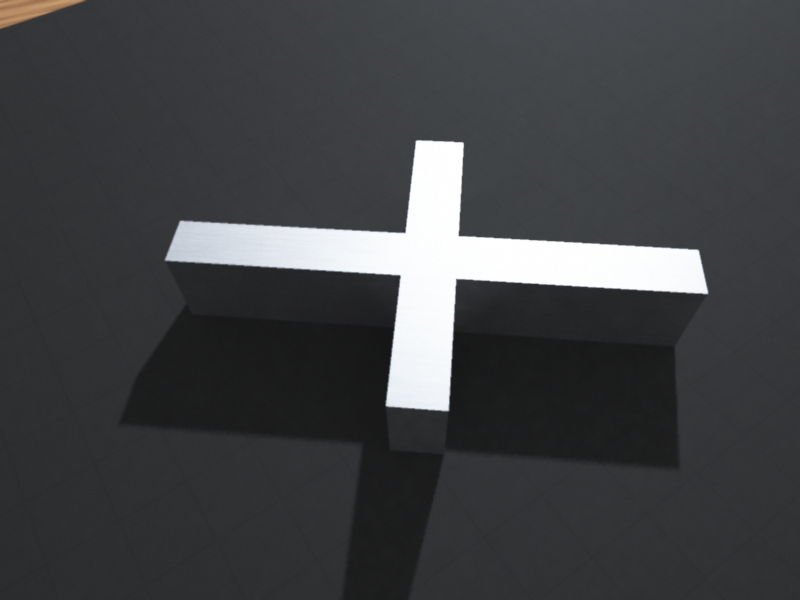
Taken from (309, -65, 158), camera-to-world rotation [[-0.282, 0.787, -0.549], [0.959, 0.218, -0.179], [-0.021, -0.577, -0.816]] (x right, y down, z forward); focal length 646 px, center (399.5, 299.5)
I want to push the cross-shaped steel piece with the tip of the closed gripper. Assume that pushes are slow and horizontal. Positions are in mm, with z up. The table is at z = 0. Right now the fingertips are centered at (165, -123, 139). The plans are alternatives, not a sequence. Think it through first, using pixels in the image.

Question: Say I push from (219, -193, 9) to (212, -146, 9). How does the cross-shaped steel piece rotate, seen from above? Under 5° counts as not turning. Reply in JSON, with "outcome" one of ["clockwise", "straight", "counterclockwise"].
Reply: Center of mass: (429, 284)
Path: (86, 258) to (240, 273)
The line of the push goes through the center of mass.
That leaves almost no lever to turn it.
Answer: {"outcome": "straight"}

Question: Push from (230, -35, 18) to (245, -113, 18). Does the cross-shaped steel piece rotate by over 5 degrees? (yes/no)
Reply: Center of mass: (429, 284)
Path: (628, 407) to (297, 383)
Looking along the push, its line passes 36 mm left of the center of mass.
Pushing on the left turns it clockwise.
Answer: yes

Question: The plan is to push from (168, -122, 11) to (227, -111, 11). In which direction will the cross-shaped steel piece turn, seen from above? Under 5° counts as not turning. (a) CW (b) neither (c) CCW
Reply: Center of mass: (429, 284)
Path: (362, 179) to (334, 339)
Looking along the push, its line passes 24 mm right of the center of mass.
Pushing on the right turns it counterclockwise.
Answer: c

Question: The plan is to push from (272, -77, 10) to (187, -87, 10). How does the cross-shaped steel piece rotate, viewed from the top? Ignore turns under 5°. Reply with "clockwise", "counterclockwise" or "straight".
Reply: Center of mass: (429, 284)
Path: (409, 543) to (454, 246)
Looking along the push, its line passes 5 mm right of the center of mass.
Pushing on the right turns it counterclockwise.
Answer: counterclockwise

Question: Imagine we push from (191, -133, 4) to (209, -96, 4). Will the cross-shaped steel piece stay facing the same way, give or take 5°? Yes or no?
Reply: Center of mass: (429, 284)
Path: (307, 238) to (407, 310)
Looking along the push, its line passes 7 mm right of the center of mass.
Pushing on the right turns it counterclockwise.
Answer: No

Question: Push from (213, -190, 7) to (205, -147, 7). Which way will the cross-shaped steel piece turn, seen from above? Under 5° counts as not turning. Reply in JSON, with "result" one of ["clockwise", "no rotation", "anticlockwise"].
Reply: Center of mass: (429, 284)
Path: (108, 249) to (246, 257)
Looking along the push, its line passes 10 mm left of the center of mass.
The fingertip meets that side 36° from head-on, so it slides along it, and the force ends up near the center of mass.
Answer: {"result": "no rotation"}
